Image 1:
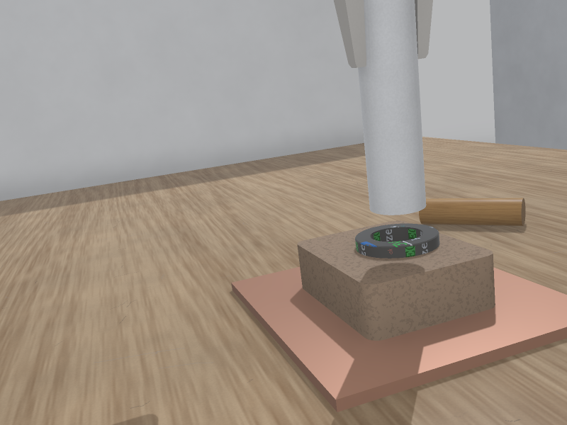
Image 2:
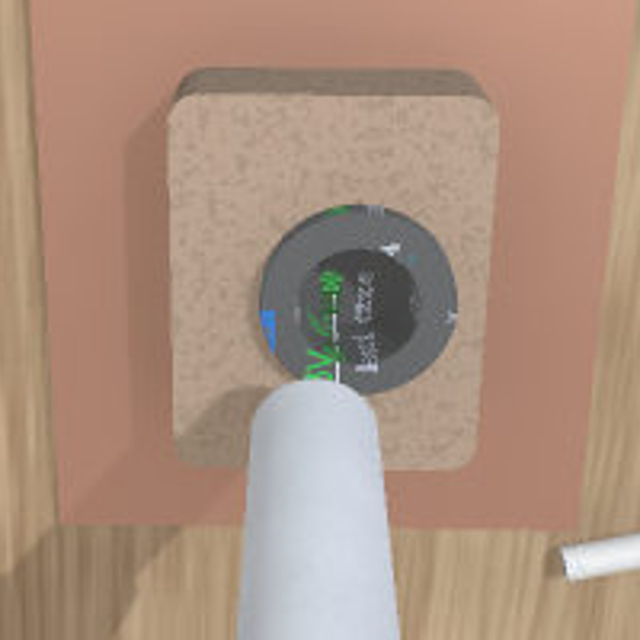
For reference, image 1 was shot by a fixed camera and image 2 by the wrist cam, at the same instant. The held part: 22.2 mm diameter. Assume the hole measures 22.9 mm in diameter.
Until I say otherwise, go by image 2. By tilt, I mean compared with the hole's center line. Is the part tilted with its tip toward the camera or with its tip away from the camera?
It's tilted 3° with its tip toward the camera.
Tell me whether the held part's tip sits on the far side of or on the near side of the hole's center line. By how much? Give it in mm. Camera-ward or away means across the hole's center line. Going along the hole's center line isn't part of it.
16.1 mm to the far side
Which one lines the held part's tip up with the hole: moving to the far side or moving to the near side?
near side
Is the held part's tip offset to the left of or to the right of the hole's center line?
left
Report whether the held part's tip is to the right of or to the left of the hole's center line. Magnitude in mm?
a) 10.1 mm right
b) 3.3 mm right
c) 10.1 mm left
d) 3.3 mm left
c
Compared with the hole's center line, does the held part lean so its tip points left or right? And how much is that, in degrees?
1 degree right
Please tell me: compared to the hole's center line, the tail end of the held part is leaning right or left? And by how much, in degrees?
1 degree left
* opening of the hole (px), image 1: (396, 234)
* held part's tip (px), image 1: (397, 206)
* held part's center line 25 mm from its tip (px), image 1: (393, 145)
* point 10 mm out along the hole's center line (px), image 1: (394, 212)
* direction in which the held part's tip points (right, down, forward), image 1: [0.12, 0.96, 0.27]
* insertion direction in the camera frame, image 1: [0.12, 0.97, 0.22]
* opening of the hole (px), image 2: (358, 307)
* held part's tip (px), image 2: (314, 434)
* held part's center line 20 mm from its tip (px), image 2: (315, 500)
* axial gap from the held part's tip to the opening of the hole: 16.6 mm
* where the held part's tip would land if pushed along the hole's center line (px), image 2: (312, 391)
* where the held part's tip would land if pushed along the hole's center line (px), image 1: (400, 246)
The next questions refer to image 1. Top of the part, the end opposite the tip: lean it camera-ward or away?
Away
